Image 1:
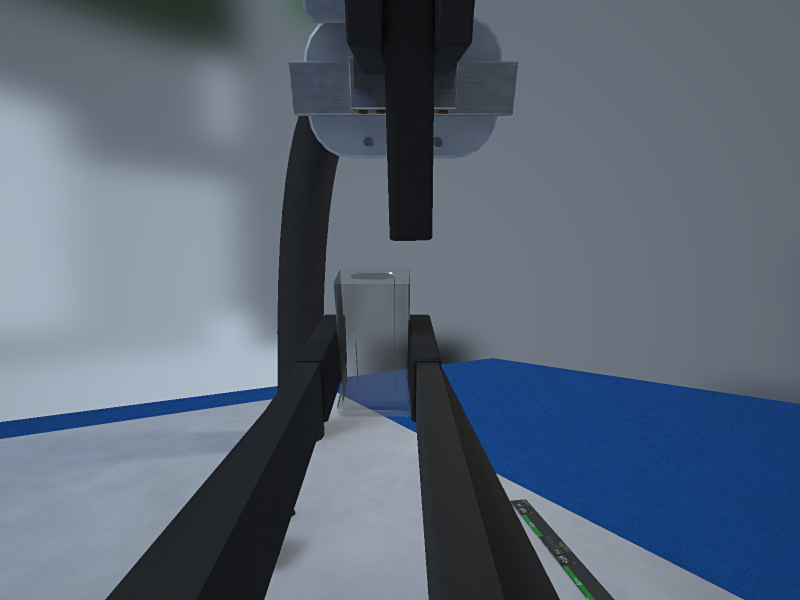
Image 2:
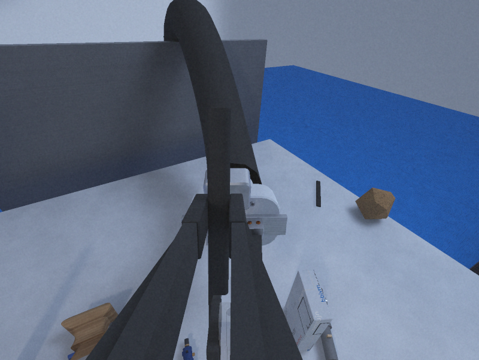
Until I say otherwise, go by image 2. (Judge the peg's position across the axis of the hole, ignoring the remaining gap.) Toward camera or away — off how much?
2.7 mm away from the camera.
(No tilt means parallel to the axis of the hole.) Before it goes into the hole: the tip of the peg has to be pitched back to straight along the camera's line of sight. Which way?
Toward the lens
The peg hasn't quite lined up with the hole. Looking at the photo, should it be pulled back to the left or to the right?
It should be pulled back to the right.
